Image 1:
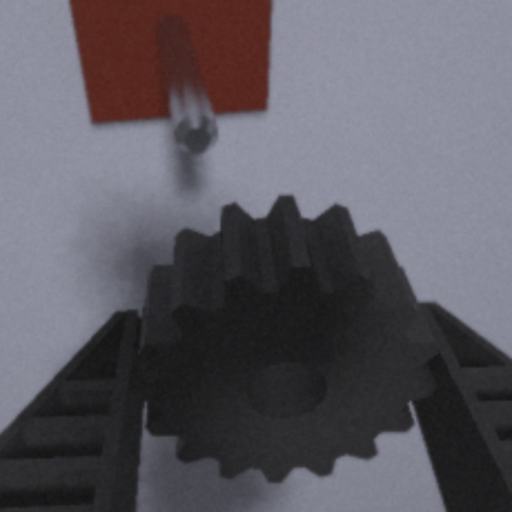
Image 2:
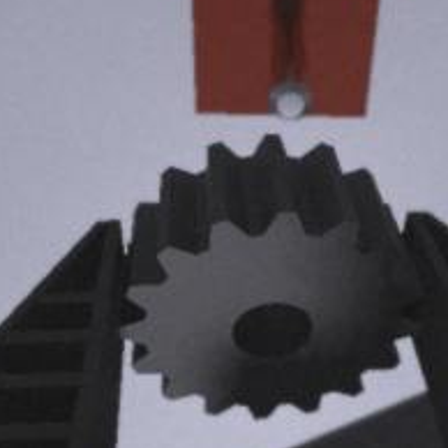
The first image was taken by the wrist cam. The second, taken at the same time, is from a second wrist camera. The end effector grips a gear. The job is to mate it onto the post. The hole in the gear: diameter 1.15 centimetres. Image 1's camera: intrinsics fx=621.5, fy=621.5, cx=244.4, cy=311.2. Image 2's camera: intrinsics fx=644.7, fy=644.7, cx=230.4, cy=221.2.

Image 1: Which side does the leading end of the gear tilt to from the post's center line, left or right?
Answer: right
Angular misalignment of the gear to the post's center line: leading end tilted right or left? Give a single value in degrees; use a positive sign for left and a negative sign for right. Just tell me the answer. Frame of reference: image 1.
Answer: -5.3
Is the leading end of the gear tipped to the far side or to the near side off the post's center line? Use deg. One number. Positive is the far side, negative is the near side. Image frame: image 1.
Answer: +7.7
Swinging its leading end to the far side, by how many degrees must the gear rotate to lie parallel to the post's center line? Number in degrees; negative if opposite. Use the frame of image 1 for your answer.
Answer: -7.7
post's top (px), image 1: (197, 139)
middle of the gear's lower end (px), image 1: (274, 311)
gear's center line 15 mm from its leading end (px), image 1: (284, 377)
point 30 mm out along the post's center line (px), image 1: (216, 219)
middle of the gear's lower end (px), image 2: (260, 247)
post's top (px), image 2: (290, 105)
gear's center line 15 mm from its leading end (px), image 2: (270, 316)
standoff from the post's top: 57 mm
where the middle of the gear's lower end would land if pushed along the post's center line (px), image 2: (266, 108)
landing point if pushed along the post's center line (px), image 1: (222, 133)
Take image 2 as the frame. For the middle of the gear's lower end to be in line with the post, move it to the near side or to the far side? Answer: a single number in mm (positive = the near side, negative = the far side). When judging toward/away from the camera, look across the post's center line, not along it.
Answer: +1
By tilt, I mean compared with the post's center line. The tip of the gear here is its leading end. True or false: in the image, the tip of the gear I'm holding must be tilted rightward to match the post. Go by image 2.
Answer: True
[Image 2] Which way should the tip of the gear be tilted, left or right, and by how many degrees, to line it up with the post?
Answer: Right, 6.5 degrees
